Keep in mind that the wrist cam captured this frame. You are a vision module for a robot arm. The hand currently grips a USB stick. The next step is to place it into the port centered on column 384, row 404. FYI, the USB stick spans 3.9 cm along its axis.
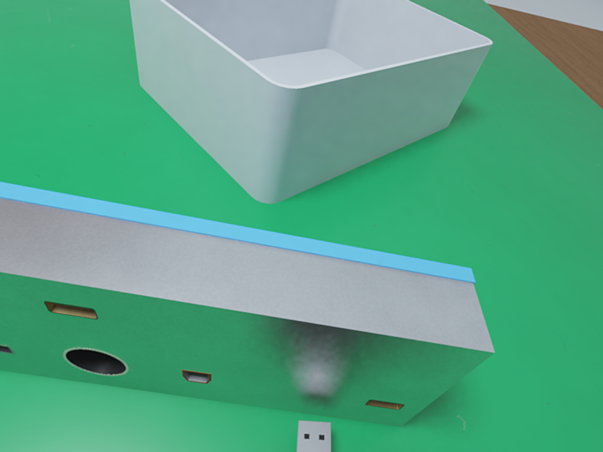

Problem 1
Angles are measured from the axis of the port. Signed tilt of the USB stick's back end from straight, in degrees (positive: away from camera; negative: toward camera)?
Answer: -11.0°
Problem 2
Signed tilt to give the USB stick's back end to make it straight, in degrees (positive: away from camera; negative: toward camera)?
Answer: +11.0°
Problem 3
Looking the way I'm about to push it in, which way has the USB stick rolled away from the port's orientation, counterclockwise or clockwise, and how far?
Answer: Counterclockwise, 10.8°.
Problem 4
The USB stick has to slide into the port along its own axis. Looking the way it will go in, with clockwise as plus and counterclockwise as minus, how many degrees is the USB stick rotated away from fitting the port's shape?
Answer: -10.8°
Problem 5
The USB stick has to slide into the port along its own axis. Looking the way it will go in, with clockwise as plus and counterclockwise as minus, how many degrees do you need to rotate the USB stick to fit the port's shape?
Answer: +10.8°
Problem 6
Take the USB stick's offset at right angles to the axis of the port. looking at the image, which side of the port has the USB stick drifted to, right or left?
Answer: left
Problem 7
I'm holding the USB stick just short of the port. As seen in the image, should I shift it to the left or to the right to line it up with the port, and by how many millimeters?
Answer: To the right, 26 mm
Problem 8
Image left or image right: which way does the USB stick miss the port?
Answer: Image left
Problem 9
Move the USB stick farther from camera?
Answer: No
